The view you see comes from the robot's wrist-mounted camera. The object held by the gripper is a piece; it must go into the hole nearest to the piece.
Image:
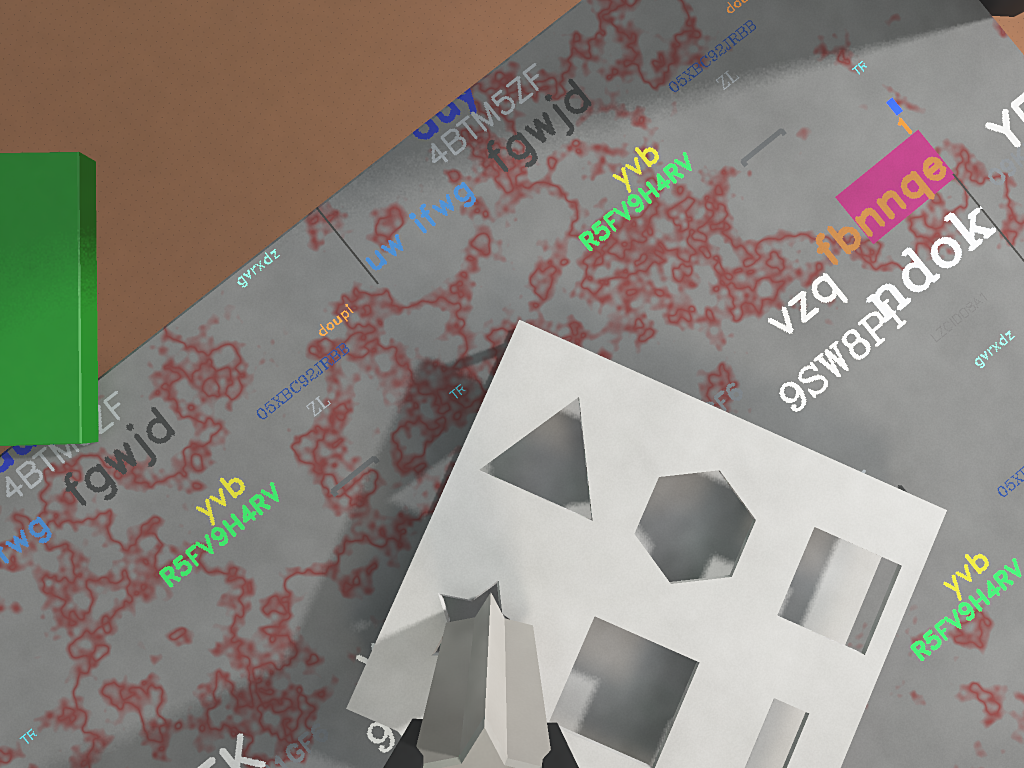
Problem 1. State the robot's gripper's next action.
Twist the piece 22 deg clockwise, as seen from its rear end. Shift the piece 0.0055 m left and 0.0022 m towards the camera. Then slide it straight in.
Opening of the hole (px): [477, 628]
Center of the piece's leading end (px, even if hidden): [489, 637]
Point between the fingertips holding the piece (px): [484, 736]
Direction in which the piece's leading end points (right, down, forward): [-0.02, 0.02, 1.00]
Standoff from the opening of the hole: 0.0027 m
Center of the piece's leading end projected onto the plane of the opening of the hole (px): [489, 634]
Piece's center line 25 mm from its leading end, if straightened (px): [487, 665]
